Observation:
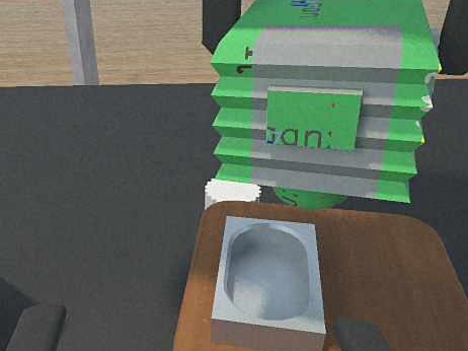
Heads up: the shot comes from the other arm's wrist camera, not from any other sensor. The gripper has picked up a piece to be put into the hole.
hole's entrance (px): (268, 265)
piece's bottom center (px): (313, 171)
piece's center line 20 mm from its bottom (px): (322, 77)
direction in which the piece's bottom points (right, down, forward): [0.10, 0.83, 0.54]
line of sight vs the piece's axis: 58.5°
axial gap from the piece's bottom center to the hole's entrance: 27.1 mm
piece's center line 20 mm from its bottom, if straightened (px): (329, 77)
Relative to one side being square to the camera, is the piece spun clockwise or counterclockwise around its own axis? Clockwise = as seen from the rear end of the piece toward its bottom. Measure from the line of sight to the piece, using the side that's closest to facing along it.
clockwise
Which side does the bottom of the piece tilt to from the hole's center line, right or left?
right
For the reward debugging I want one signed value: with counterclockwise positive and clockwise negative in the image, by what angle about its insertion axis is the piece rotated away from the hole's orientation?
-9.2°
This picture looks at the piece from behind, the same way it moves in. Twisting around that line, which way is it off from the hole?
Clockwise.
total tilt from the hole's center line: 3.4°
